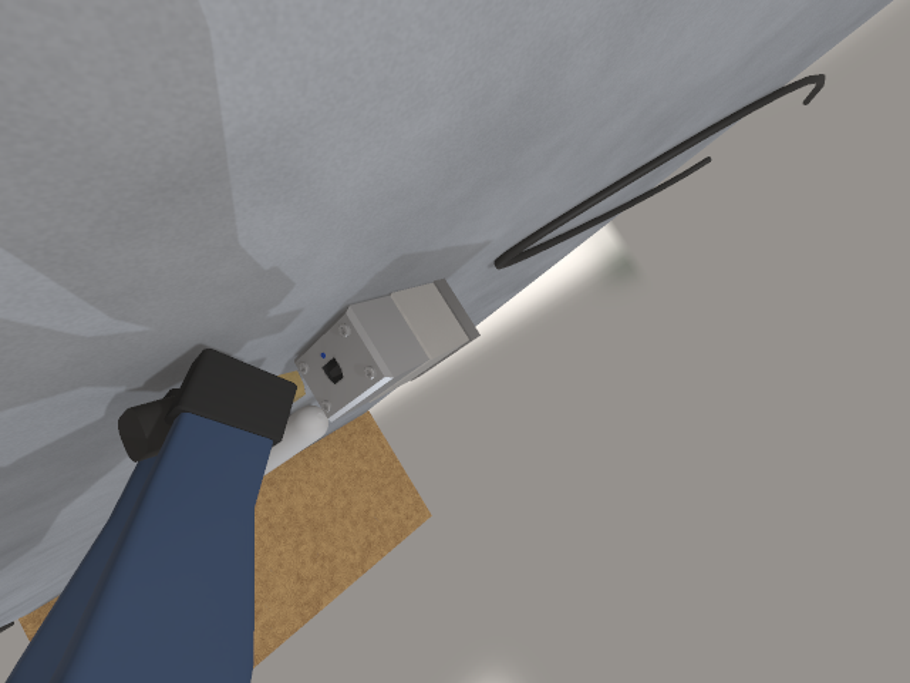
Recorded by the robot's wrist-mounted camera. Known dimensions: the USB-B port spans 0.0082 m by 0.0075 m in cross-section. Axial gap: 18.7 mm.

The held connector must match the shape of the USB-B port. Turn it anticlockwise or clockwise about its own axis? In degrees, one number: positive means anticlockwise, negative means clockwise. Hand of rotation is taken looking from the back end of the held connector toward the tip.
2
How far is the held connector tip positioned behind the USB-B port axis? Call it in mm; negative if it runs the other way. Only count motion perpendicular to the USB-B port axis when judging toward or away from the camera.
-5.1
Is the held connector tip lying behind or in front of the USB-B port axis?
In front
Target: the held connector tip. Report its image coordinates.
(295, 386)
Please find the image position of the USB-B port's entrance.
(333, 371)
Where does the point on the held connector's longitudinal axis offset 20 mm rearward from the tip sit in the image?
(229, 406)
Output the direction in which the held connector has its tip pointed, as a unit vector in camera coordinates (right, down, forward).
[0.51, -0.16, 0.85]
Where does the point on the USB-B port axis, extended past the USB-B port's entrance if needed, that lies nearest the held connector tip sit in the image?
(286, 391)
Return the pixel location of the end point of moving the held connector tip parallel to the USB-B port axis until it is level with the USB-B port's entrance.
(342, 367)
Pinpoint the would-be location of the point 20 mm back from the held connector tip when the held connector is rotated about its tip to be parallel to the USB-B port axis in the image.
(231, 413)
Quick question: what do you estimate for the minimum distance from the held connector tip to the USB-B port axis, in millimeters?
5.1
